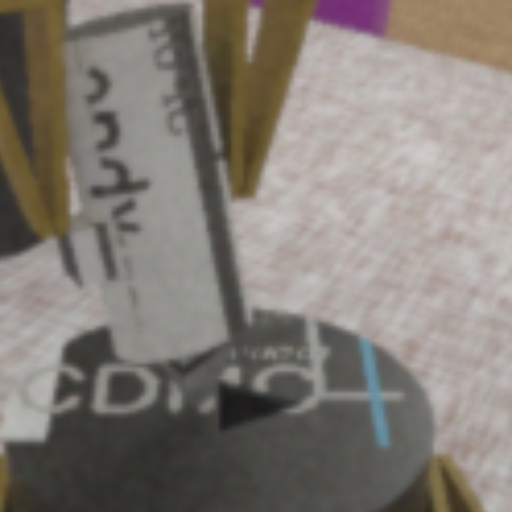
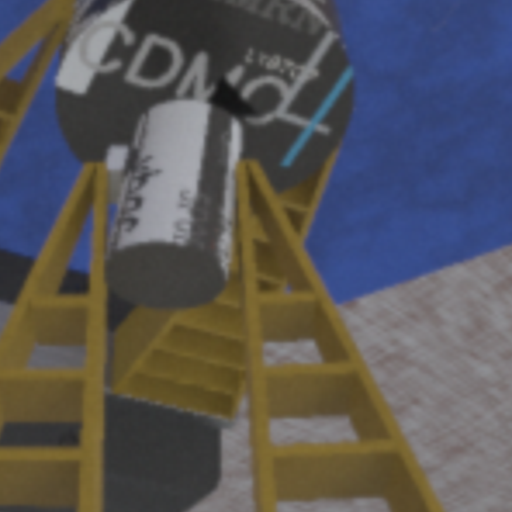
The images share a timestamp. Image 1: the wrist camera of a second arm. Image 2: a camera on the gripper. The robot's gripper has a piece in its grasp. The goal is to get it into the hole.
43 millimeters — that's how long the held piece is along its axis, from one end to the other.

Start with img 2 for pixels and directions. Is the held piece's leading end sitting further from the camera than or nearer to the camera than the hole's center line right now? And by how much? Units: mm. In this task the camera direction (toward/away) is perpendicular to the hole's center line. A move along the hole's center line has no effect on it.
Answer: nearer, 1.6 mm

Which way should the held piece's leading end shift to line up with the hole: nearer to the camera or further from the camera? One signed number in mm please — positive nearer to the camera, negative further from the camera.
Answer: -1.6

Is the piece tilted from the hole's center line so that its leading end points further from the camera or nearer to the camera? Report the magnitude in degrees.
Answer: further, 10 deg

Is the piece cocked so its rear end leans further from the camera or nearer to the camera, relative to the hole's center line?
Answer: nearer

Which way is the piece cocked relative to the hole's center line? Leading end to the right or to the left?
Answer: right

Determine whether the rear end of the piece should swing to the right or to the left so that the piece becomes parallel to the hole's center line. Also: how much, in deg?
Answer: right, 6 deg

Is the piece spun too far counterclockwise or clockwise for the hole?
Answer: Counterclockwise

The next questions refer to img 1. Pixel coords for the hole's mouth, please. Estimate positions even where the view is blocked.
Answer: (244, 404)

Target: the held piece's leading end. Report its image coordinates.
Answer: (198, 400)

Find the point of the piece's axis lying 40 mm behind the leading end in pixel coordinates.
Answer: (124, 48)

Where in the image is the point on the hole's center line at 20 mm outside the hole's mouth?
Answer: (246, 243)

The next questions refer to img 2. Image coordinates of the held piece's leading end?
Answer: (194, 104)

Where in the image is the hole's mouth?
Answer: (225, 105)

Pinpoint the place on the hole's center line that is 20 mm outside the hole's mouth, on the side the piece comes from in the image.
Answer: (232, 194)

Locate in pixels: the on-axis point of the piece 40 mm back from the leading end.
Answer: (166, 262)

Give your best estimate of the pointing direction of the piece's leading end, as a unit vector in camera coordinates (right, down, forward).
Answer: [0.08, -0.55, 0.83]

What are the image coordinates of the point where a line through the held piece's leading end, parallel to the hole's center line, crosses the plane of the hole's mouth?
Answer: (194, 100)

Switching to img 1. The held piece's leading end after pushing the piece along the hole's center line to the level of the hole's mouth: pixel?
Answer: (198, 409)
